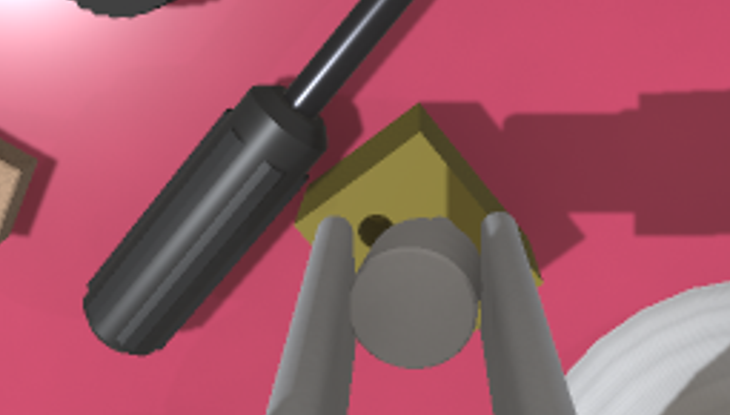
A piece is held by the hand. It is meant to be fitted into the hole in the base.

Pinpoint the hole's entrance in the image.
(376, 231)
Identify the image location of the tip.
(439, 231)
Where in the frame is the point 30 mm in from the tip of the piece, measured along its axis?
(419, 288)
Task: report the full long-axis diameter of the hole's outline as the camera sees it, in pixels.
37 px
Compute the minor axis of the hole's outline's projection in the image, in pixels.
34 px
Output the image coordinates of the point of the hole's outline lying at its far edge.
(376, 248)
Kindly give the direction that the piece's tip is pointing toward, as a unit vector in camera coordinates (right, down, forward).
[0.15, 0.00, 0.99]
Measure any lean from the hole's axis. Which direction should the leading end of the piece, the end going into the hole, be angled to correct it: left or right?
left
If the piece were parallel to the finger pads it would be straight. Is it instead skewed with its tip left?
no
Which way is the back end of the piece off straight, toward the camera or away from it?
Toward the camera, by 5°.
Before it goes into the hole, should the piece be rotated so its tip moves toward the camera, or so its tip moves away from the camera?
It should be rotated so its tip moves toward the camera.
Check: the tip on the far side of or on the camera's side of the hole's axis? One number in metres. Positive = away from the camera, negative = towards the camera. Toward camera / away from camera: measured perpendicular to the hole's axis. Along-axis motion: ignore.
-0.0043
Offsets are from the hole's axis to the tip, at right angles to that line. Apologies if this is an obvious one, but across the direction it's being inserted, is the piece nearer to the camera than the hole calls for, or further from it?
nearer
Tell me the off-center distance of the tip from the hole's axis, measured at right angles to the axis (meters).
0.0119 m
